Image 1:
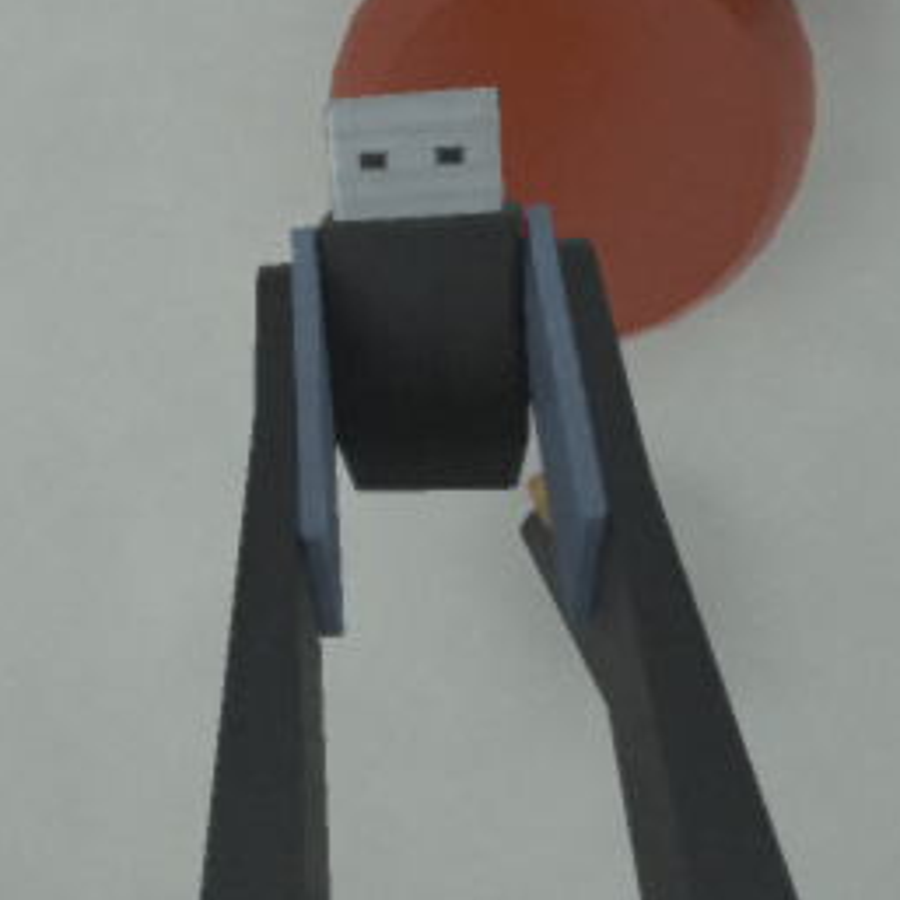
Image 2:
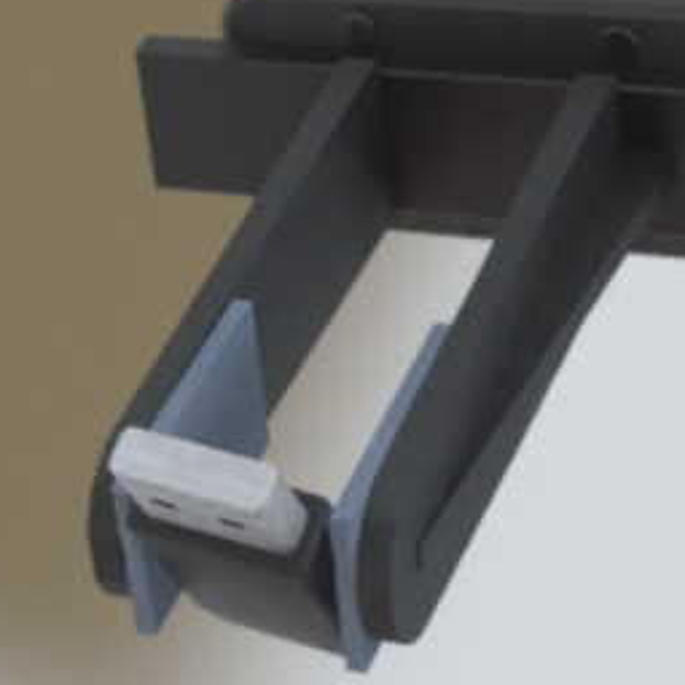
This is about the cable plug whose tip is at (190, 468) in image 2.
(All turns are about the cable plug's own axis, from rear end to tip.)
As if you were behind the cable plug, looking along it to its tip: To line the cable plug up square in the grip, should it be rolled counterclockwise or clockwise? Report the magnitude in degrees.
clockwise, 7 deg
